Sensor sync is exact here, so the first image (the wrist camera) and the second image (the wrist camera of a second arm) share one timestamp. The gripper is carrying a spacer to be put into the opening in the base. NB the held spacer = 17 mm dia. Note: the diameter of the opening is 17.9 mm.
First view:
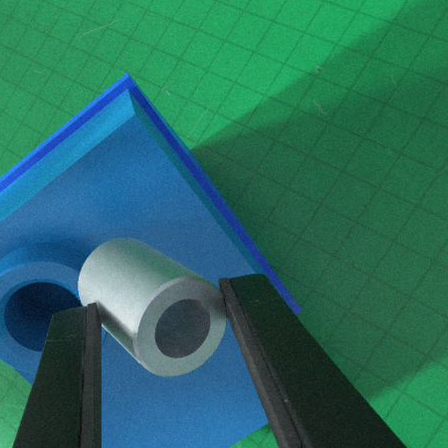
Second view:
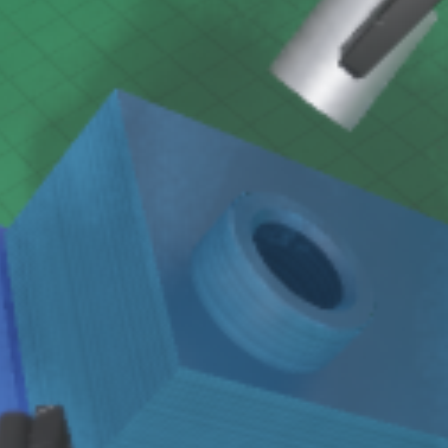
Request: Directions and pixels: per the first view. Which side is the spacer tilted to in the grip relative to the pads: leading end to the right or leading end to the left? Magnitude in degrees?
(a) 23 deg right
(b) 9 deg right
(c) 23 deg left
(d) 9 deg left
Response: c
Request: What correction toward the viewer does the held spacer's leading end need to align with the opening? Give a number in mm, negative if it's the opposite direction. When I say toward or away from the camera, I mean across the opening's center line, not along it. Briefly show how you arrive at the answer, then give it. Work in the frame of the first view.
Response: The first view: leading end at [120, 280], opening at [43, 321]
The second view: leading end at [309, 100], opening at [305, 258]
Let g be the gap along the axis, d the offset away from the first view's camera, and s the offset to the right in the first view
s ≈ 14.8 mm
In the first view it looks -10.1 mm out along the axis: 0.5 g + 0.86 d - 0.1 s = -10.1
In the second view it looks 19.0 mm out along the axis: 0.87 g - 0.01 d + 0.48 s = 19.0
Solving: g = 13.5 mm, d = -17.9 mm
=> -17.9
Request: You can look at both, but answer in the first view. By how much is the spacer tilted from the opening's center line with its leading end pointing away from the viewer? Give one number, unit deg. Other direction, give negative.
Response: 7
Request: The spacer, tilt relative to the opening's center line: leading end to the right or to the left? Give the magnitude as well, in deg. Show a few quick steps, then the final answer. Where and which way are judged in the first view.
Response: Leading end at [120, 280]
20 mm back along its center line: [171, 320]
If it were straight, that would be at [123, 334]
The difference has a component of 47.1 px to the right
At about 6.22 px/mm, that's 47.1 / 6.22 = 7.6 mm
Its tail end leans asin(7.6 / 20) = 22° that way, so its leading end points to the left
=> 22 deg left
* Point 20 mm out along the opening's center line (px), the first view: [34, 373]
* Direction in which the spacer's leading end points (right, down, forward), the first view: [-0.43, -0.32, 0.85]
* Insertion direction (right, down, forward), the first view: [-0.04, -0.43, 0.90]
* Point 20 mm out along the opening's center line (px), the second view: [385, 174]
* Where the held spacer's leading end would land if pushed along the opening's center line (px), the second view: [260, 154]
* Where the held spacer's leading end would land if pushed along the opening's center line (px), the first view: [118, 253]
